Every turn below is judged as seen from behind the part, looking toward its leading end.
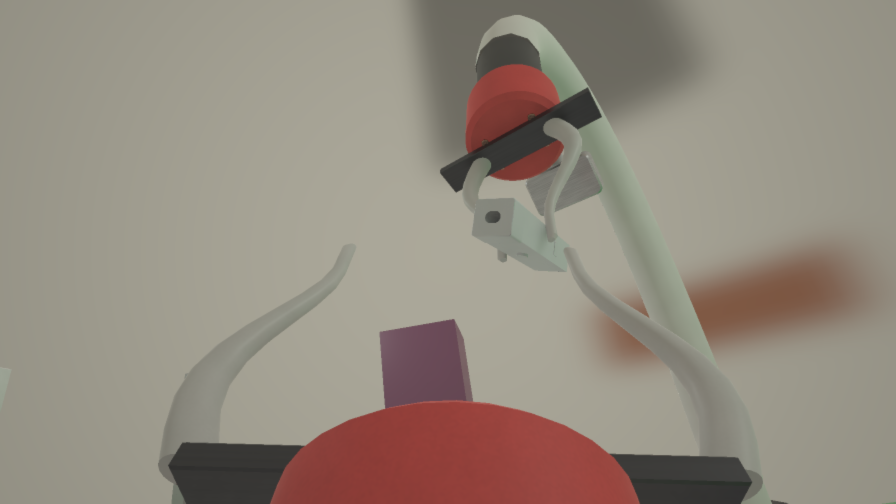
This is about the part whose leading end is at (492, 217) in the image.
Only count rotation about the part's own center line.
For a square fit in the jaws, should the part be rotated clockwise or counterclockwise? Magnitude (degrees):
24° clockwise
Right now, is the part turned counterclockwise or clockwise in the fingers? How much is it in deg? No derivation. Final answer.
24° counterclockwise
